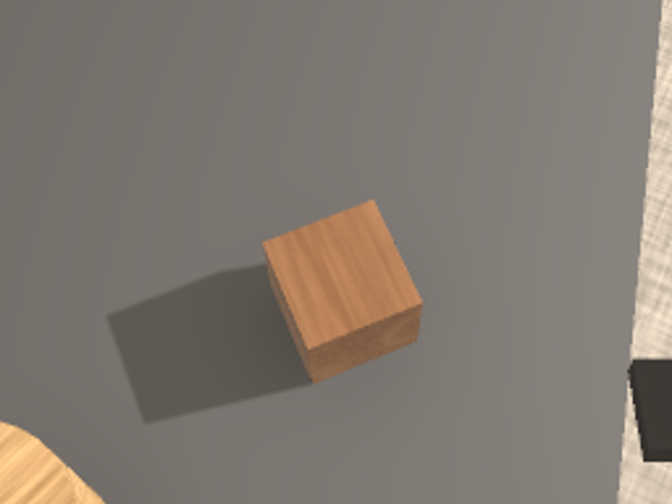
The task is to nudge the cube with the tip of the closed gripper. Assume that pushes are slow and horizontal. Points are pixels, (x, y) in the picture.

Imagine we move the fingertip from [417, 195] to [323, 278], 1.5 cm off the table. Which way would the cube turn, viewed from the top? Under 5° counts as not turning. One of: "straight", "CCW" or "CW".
CCW
